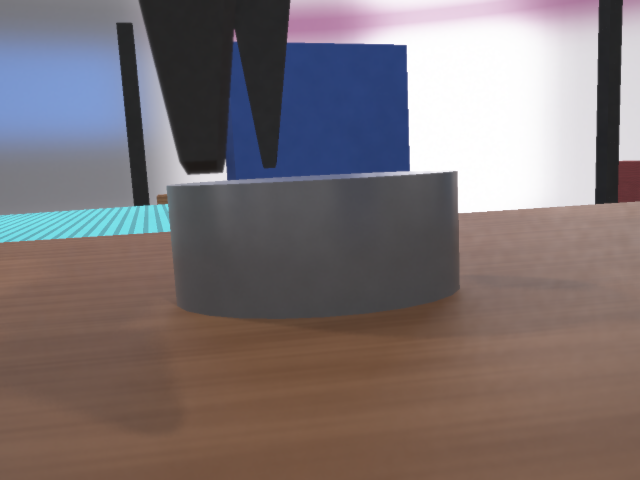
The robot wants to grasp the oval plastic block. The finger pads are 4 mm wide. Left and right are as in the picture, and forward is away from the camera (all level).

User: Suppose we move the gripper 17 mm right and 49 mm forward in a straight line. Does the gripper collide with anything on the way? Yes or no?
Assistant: No
